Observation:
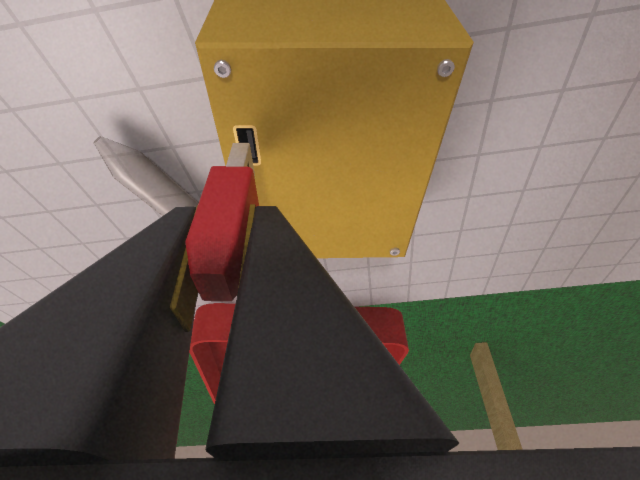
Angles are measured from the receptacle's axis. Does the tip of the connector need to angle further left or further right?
Further left
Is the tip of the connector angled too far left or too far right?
Too far right
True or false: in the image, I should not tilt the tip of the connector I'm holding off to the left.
False
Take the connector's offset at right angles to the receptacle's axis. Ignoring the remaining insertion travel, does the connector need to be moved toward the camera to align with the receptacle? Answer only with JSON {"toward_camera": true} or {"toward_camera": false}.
{"toward_camera": false}
